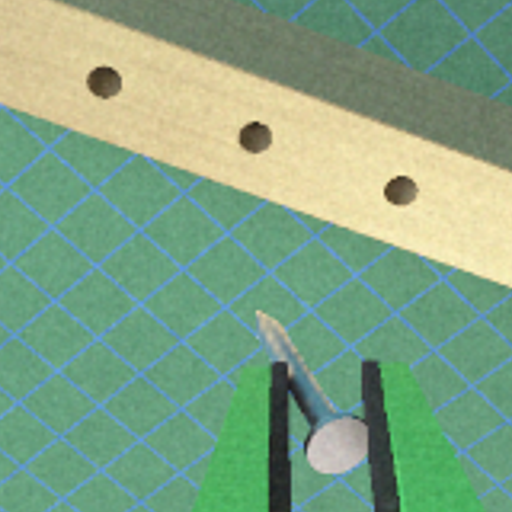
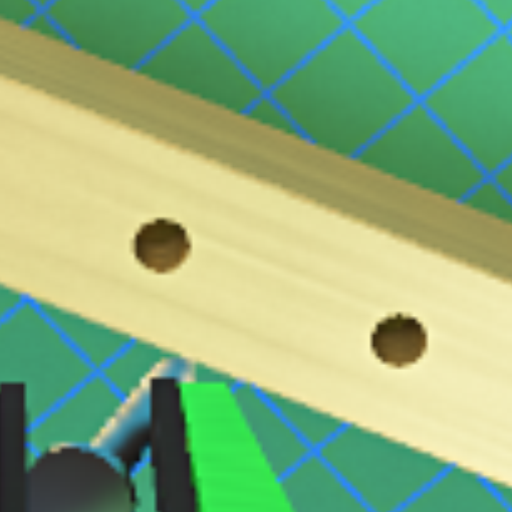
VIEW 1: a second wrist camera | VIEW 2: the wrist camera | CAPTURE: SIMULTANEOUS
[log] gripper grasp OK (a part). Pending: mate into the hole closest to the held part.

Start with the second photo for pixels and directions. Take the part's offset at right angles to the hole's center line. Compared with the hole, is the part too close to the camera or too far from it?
Too close
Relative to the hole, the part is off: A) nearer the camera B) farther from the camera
A
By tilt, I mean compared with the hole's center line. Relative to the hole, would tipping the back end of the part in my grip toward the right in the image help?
Yes
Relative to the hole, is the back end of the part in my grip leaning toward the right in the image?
No
